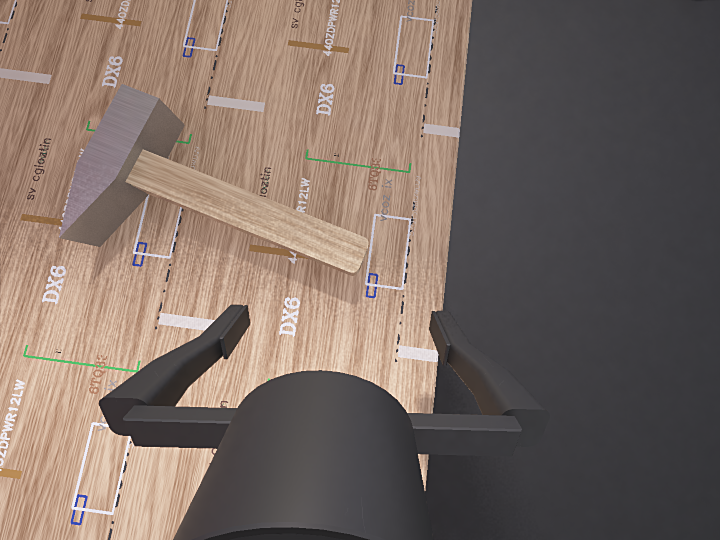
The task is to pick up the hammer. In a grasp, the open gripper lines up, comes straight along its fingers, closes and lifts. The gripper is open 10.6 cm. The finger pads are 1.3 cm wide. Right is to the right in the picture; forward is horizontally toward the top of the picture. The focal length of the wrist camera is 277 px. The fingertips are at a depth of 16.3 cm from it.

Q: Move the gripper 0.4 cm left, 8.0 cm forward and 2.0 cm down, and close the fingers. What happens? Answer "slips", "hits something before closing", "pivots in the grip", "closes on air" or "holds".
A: closes on air
